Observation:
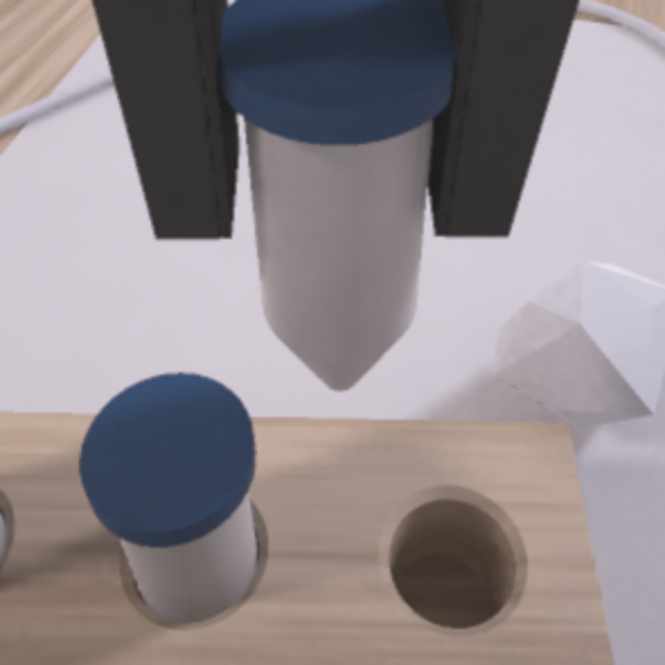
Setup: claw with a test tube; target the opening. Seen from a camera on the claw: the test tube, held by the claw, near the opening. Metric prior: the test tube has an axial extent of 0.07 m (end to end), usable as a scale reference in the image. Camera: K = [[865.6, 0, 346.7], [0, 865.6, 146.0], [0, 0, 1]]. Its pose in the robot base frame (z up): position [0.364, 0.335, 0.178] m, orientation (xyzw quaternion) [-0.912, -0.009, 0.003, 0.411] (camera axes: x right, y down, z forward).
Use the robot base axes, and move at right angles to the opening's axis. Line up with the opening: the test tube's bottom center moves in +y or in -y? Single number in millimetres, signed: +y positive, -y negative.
-10.7
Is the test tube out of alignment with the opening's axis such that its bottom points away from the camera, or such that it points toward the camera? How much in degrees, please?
0.0°
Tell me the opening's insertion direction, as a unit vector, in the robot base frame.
[0.00, 0.00, -1.00]
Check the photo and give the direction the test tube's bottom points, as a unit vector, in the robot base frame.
[0.00, 0.00, -1.00]
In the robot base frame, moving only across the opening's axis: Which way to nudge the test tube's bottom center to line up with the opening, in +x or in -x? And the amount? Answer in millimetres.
22.1 mm +x
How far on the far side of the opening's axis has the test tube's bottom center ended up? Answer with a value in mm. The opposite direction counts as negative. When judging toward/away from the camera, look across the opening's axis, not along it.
+8.2
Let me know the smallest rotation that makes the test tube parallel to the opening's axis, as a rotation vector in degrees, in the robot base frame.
[0, 0, 0]
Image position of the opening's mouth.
[452, 556]
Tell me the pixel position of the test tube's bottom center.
[340, 376]
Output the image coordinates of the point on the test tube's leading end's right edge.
[357, 378]
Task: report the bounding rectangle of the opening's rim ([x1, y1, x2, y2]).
[389, 494, 517, 624]
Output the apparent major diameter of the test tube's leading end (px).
35
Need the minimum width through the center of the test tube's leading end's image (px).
30
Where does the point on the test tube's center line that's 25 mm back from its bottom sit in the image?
[339, 281]
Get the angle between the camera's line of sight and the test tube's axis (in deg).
33.7
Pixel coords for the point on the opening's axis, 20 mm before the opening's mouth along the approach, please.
[462, 507]
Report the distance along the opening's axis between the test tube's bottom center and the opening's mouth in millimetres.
44.3 mm
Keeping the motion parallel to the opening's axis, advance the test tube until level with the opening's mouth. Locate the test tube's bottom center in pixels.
[340, 500]
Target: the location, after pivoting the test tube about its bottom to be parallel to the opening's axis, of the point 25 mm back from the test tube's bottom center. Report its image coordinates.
[339, 281]
